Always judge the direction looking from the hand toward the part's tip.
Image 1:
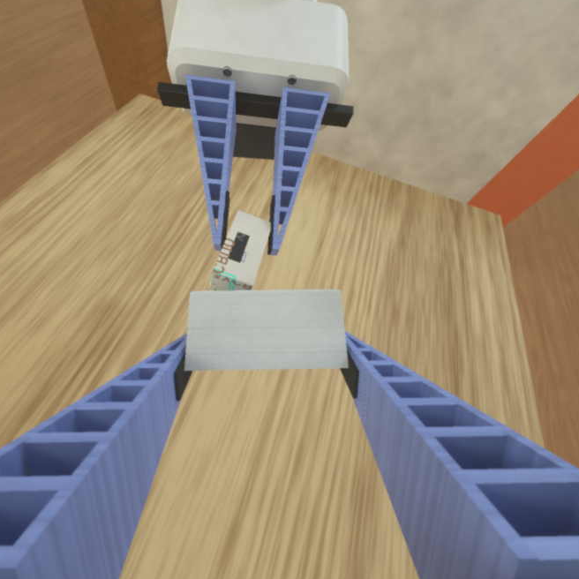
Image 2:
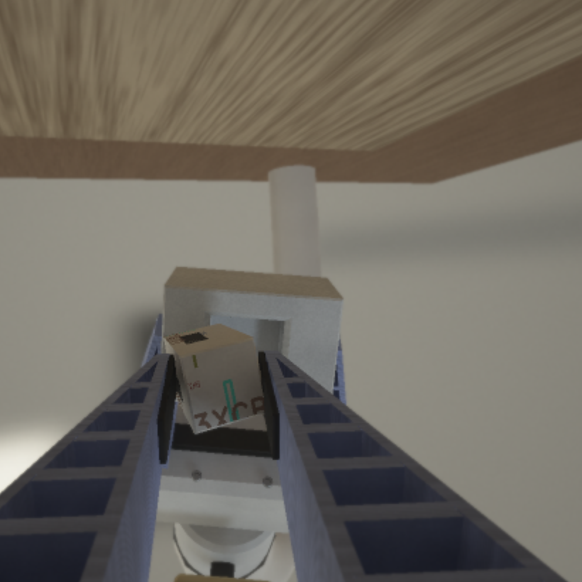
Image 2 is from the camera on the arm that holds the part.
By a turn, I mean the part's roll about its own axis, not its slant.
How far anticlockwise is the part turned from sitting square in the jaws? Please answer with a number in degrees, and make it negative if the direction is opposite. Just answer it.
10

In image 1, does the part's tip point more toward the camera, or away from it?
toward
